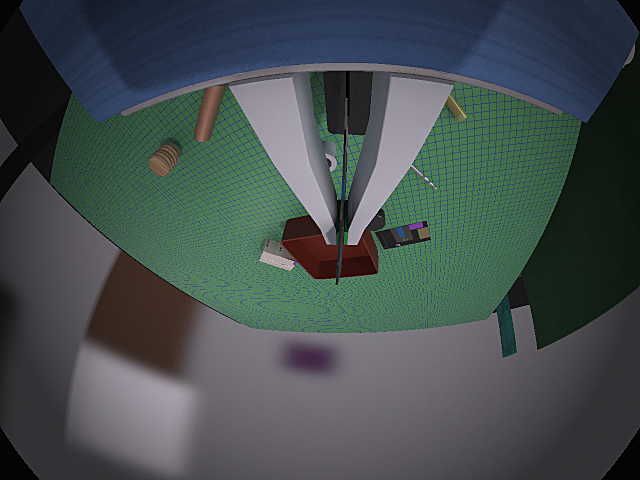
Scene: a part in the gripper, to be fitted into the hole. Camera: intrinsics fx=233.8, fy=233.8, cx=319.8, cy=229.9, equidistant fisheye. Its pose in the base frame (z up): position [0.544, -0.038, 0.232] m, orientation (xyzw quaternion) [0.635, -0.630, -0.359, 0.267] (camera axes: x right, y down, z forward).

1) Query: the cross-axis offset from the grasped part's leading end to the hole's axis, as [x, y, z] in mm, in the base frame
[5.3, 0.4, 1.3]

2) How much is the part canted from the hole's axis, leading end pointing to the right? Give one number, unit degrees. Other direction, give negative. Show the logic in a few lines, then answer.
Leading end at [346, 124]
50 mm back along its center line: [343, 208]
If it were straight, that would be at [342, 195]
The difference has a component of 1.5 px to the right
At about 2.03 px/mm, that's 1.5 / 2.03 = 0.7 mm
Its back end leans asin(0.7 / 50) = 1° that way, so its leading end points to the left
Answer: -1

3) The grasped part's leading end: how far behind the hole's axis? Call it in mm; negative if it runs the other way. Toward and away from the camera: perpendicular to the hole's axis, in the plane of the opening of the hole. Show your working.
Leading end at [346, 124], hole at [347, 85]
Gap along the axis ≈ 36.0 mm
Pushed straight in, it lands at [348, 92]
Its miss has a component of 6.4 px away from the viewer
Scale that way ≈ 1.18 px/mm
Offset = 6.4 / 1.18 = 5.4 mm
Answer: 5.4

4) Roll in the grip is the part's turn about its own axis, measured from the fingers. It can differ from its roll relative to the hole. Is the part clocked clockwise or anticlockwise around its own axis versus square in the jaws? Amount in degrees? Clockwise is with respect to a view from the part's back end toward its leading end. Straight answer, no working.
anticlockwise, 1°

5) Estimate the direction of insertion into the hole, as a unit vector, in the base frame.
[0.24, 0.00, -0.97]

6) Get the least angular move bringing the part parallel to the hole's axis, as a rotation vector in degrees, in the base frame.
[0, 20, 0]

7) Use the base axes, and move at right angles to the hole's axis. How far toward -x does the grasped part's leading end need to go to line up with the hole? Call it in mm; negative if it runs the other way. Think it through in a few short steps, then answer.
Move to the right ≈ -0.6 mm, along [-0.03, -1.00, -0.01]
Move away from the viewer ≈ -5.4 mm, along [-0.97, 0.03, -0.24]
x: -0.6 × -0.03 + -5.4 × -0.97 = 5.3 mm
Answer: -5.3

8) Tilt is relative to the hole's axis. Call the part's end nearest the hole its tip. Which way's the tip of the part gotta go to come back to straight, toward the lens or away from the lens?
Away

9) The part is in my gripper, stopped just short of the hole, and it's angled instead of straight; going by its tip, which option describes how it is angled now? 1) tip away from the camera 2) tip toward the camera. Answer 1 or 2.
2

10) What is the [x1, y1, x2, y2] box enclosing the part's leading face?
[345, 99, 347, 142]

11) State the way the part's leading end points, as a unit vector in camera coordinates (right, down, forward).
[0.07, -1.00, 0.06]

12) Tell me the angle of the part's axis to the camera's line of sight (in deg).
60°

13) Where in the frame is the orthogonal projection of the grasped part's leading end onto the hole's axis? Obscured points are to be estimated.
[346, 117]

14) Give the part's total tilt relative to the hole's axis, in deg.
20°
